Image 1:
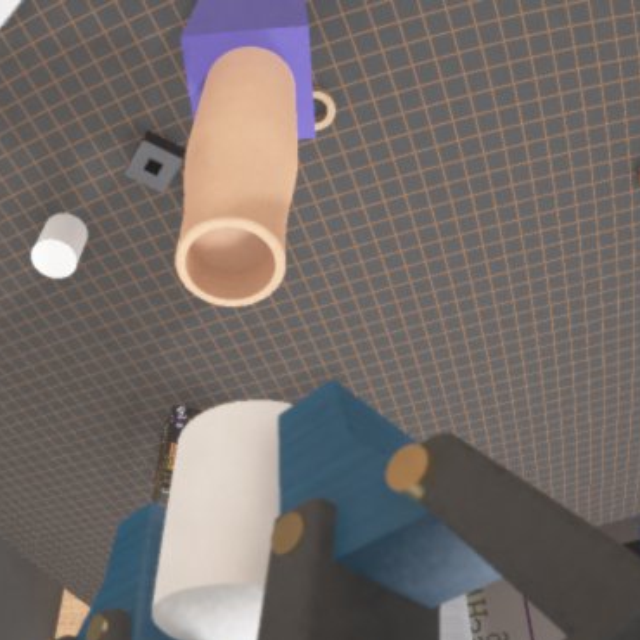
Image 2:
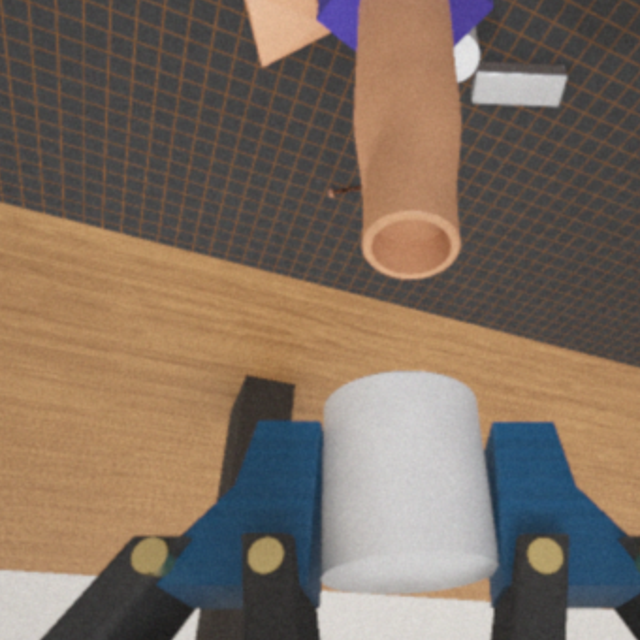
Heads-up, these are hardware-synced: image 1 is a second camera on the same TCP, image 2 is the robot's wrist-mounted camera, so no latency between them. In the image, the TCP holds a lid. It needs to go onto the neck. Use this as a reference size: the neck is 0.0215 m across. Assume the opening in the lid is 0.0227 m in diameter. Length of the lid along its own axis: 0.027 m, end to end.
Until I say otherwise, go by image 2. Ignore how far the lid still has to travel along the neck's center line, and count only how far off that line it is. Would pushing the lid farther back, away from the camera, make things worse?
No
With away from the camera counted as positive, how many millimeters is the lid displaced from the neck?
-7.6 mm
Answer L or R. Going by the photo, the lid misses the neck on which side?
L
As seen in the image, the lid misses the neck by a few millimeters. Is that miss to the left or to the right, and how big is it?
To the left, 2.8 mm
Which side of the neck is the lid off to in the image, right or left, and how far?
Left, 2.8 mm
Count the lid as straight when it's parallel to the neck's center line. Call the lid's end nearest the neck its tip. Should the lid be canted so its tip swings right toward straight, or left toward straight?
Right
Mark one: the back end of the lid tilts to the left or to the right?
right
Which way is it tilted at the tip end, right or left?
left
